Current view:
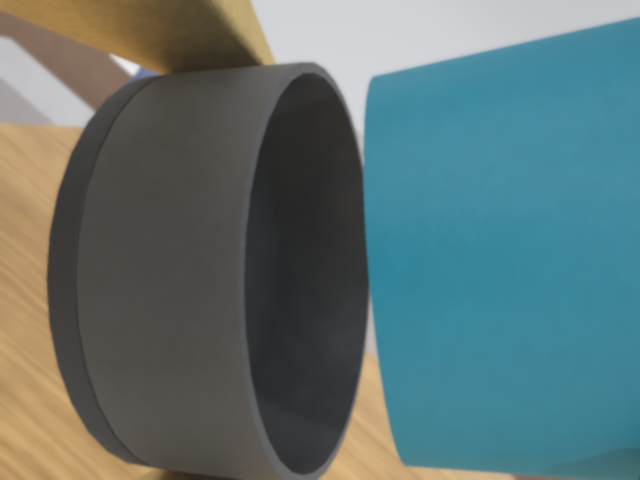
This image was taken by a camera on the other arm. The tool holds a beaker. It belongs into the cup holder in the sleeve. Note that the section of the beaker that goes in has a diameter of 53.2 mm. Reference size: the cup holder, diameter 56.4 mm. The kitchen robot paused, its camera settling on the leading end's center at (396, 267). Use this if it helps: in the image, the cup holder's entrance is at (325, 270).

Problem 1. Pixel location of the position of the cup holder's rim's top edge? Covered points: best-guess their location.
(327, 81)
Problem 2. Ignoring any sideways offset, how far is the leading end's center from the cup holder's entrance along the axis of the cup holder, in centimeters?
1.04 cm
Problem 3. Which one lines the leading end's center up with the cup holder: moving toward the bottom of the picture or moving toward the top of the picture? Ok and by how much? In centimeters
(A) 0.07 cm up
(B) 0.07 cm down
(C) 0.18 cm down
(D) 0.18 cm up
B
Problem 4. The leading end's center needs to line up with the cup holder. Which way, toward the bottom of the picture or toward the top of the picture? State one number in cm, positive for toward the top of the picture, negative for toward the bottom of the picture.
-0.07
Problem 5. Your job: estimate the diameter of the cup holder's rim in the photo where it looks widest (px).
401 px
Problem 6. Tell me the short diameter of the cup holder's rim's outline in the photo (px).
124 px
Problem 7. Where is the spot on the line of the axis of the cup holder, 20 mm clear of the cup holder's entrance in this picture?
(465, 273)
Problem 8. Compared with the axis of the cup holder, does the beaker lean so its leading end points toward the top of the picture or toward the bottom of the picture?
Down
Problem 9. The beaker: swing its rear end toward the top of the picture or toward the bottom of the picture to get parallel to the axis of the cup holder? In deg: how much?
Down, 5°
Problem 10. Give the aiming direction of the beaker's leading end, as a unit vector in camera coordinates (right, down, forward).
[-0.97, 0.09, 0.22]
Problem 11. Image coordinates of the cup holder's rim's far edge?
(369, 270)
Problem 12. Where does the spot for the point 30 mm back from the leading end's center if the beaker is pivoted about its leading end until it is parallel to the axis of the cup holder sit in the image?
(629, 270)
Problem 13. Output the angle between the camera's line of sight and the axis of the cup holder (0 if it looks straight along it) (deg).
73°
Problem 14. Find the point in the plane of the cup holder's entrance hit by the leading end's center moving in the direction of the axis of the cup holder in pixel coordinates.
(326, 266)
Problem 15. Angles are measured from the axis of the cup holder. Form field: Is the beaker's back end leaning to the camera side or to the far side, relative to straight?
The back end leans 5° to the far side.
